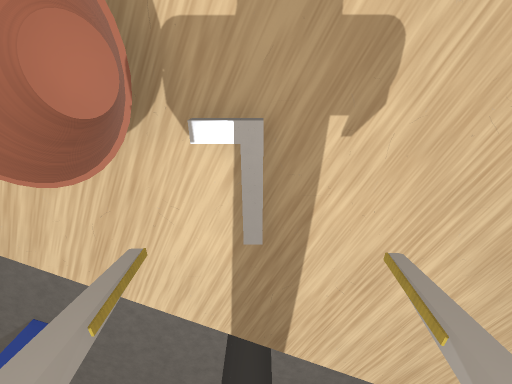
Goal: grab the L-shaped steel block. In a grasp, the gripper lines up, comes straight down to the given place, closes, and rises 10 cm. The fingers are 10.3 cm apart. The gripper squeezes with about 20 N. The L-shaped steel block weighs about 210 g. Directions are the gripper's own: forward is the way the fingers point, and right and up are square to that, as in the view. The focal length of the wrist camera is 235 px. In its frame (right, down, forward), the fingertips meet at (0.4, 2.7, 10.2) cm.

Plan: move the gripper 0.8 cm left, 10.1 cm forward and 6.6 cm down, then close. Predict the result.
It's held firmly, and lifts cleanly.
